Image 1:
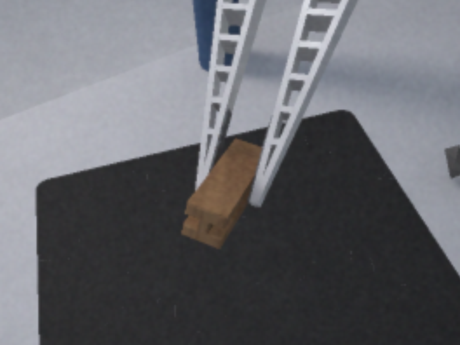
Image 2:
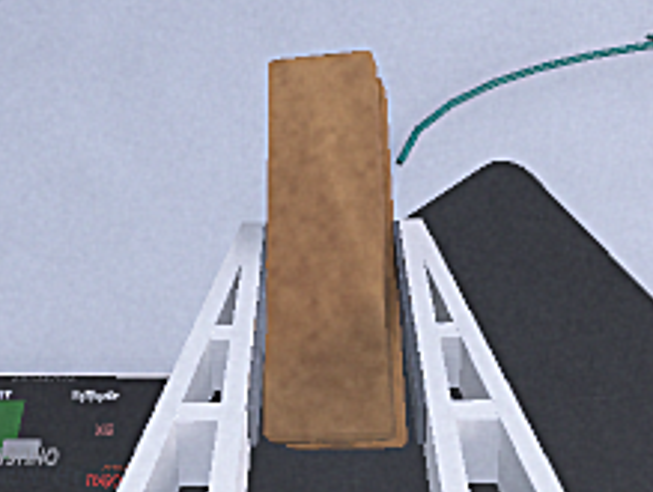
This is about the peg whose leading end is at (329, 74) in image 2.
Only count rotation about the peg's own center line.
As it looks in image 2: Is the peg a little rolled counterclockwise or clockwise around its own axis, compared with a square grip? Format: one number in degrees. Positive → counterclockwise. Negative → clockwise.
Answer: 11
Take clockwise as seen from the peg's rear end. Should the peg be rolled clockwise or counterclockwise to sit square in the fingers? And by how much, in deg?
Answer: 11° clockwise
